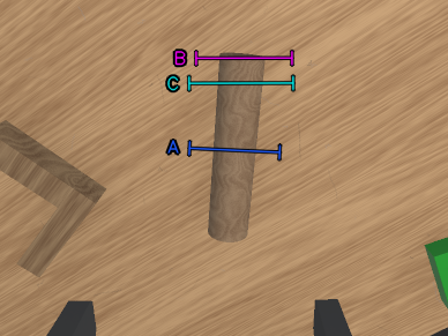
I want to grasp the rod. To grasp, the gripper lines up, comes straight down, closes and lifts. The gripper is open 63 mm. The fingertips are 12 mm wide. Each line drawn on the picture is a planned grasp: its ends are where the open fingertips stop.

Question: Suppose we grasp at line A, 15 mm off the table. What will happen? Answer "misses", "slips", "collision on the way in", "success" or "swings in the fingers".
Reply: success
